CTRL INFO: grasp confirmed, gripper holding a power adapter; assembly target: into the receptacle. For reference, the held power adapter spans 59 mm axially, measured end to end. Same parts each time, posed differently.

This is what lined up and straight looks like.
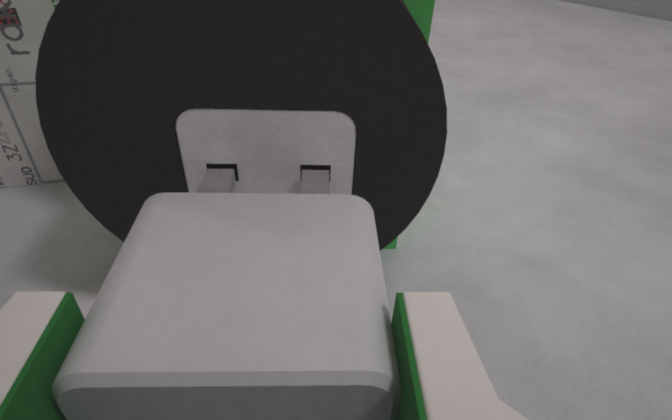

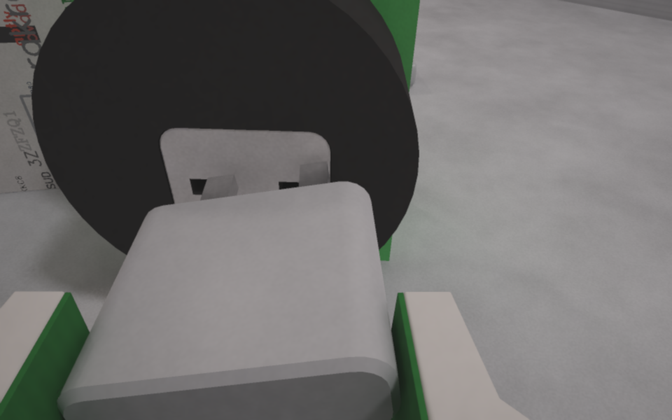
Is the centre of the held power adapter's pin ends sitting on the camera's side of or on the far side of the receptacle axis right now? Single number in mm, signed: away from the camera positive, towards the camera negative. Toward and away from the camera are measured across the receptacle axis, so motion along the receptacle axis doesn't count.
-7.3
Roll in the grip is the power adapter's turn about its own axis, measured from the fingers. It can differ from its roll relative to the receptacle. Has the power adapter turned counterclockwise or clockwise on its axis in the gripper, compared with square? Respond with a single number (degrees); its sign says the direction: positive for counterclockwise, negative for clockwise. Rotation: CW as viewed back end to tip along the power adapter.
10
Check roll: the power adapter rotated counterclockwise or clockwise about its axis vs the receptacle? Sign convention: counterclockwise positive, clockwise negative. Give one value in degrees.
9
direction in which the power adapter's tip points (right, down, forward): [-0.03, -0.61, 0.79]
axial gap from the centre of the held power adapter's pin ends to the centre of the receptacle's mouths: 2.5 mm

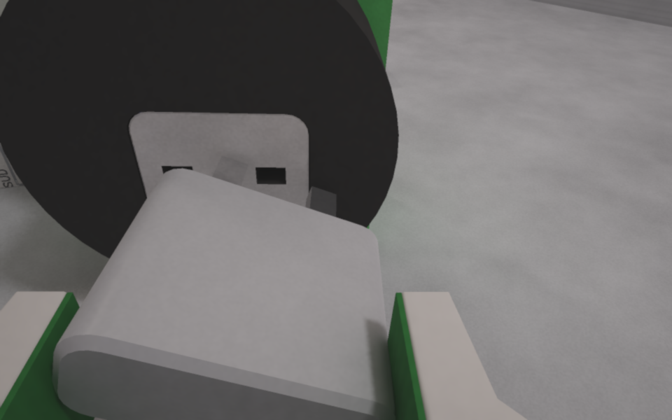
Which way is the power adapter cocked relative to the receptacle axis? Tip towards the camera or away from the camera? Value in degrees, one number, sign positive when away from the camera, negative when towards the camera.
1
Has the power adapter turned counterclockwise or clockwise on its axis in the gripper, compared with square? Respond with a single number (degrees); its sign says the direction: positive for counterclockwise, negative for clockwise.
-20
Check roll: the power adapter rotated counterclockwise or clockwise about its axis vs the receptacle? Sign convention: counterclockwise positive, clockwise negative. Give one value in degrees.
-20
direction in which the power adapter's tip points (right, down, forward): [0.01, -0.58, 0.81]
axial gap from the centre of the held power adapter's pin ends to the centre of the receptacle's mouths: 1.9 mm
